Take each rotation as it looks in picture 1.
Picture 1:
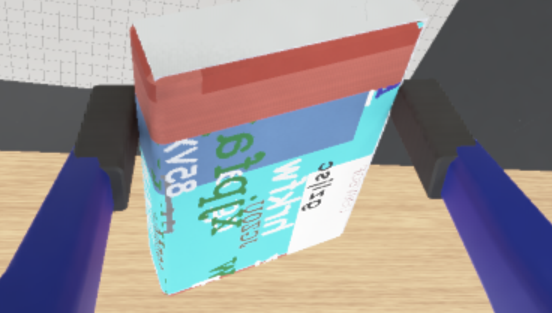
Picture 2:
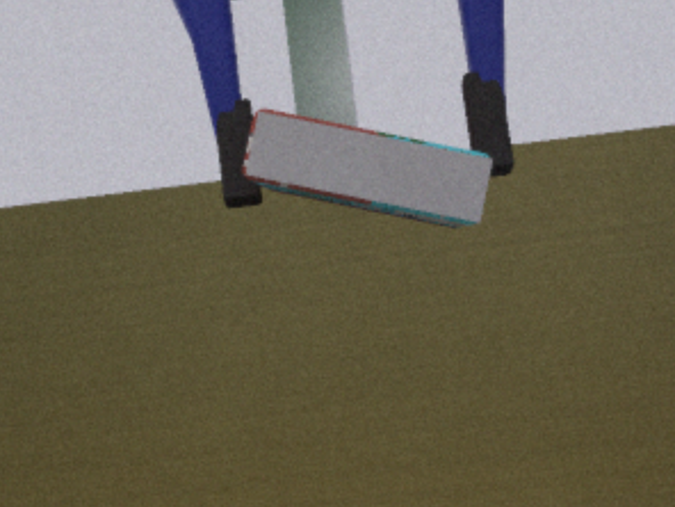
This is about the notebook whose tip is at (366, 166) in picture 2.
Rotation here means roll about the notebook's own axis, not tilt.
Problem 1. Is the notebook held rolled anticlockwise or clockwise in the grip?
Anticlockwise
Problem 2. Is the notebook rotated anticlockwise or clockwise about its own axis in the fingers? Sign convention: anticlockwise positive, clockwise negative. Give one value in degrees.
18
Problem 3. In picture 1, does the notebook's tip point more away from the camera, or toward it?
Away
